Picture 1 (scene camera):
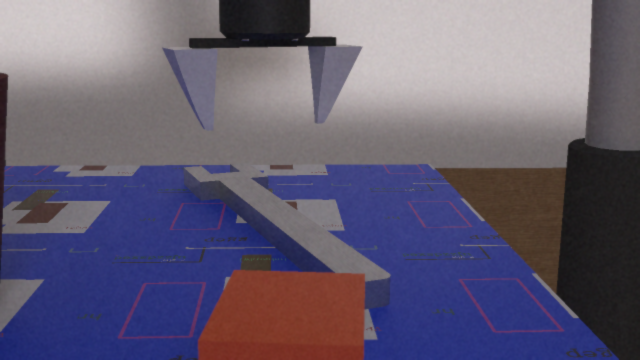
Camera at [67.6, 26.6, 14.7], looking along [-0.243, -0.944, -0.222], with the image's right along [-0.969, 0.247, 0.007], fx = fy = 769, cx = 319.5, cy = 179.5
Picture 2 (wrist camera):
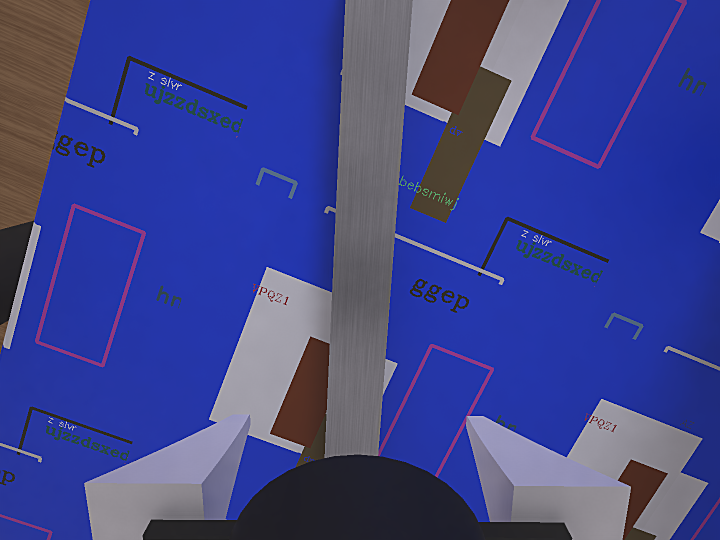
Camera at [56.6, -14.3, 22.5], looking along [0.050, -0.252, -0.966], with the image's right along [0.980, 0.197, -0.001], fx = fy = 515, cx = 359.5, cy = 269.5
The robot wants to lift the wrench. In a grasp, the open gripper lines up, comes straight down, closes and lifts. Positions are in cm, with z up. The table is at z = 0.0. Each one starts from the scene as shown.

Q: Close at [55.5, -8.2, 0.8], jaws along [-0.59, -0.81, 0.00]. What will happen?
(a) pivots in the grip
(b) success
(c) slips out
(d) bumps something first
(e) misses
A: c

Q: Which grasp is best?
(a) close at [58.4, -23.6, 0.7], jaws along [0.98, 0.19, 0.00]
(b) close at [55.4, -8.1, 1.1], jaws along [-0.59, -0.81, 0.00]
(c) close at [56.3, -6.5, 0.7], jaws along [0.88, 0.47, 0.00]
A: (a)

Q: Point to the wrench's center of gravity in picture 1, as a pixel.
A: [267, 213]

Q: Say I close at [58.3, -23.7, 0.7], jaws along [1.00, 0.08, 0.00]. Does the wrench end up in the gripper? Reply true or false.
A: true

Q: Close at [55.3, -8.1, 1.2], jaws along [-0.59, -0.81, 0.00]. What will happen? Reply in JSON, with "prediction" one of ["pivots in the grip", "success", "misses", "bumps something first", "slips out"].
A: {"prediction": "slips out"}

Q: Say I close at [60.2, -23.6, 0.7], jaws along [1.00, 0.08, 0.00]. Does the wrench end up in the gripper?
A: Yes

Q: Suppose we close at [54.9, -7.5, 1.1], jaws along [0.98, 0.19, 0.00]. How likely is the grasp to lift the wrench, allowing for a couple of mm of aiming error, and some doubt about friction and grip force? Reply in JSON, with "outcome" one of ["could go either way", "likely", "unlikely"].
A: {"outcome": "unlikely"}

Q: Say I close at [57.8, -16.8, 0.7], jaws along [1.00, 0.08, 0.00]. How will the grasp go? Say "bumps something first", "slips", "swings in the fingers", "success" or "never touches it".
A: swings in the fingers

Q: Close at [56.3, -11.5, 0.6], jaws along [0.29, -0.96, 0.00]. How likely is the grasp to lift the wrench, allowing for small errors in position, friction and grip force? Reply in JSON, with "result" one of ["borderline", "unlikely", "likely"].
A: {"result": "unlikely"}

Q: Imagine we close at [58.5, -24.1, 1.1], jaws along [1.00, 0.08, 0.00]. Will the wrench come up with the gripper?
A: Yes
